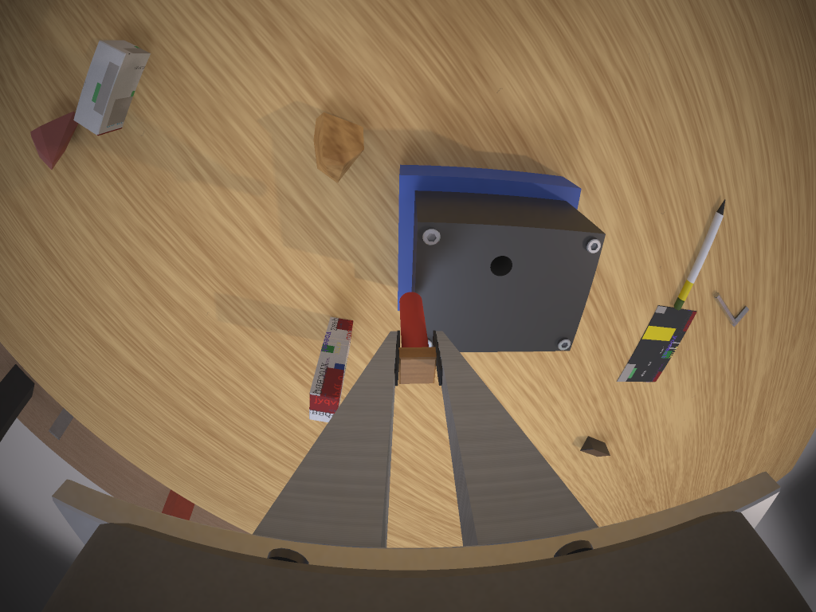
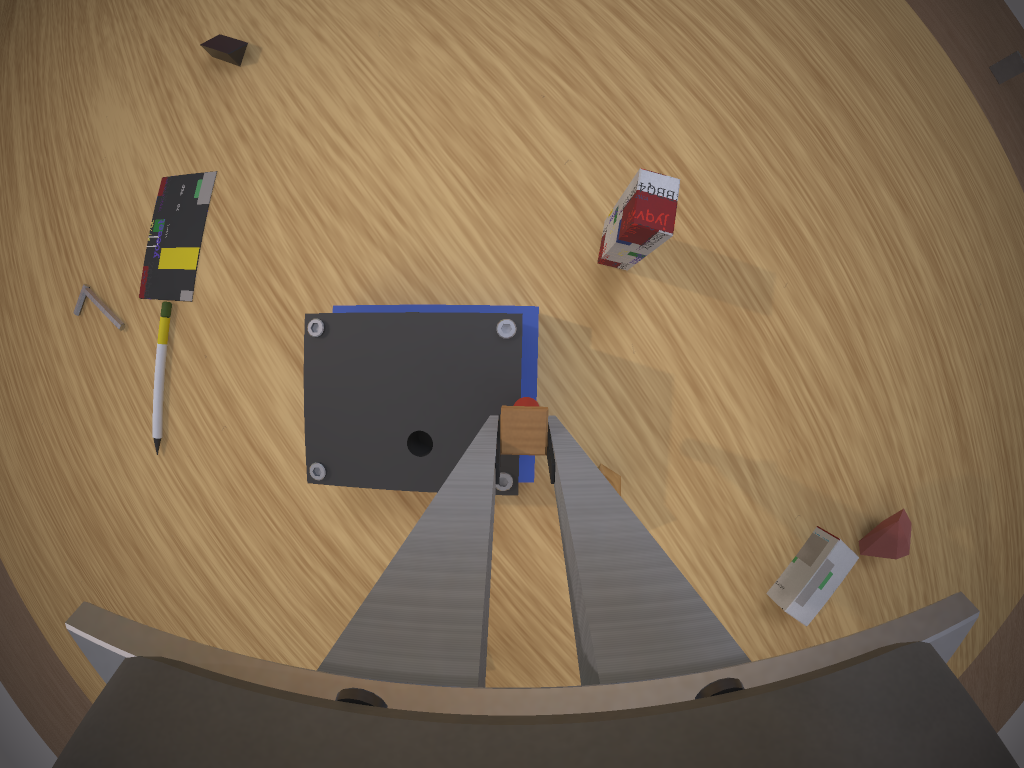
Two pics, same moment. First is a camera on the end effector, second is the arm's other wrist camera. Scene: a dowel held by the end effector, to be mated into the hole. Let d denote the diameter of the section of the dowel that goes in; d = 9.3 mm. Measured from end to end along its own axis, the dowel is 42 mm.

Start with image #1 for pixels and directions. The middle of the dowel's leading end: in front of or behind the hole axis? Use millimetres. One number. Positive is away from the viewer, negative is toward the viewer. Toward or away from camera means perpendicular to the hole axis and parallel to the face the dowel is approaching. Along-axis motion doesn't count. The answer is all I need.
2.2
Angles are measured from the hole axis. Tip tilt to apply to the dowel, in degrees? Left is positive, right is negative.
-2°
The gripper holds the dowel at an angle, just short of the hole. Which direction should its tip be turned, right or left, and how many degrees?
Right, 2 degrees
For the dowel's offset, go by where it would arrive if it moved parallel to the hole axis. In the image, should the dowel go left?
No
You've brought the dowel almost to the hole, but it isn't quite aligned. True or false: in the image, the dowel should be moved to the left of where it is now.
False
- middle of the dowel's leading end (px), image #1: (410, 301)
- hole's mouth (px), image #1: (501, 266)
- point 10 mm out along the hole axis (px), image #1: (507, 277)
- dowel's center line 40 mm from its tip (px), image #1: (417, 368)
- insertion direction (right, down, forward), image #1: [-0.01, -0.55, 0.83]
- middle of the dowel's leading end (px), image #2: (526, 410)
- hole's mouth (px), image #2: (419, 443)
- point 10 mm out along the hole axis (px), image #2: (413, 449)
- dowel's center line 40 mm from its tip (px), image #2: (524, 431)
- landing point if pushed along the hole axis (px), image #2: (525, 408)
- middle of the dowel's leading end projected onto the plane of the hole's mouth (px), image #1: (410, 292)
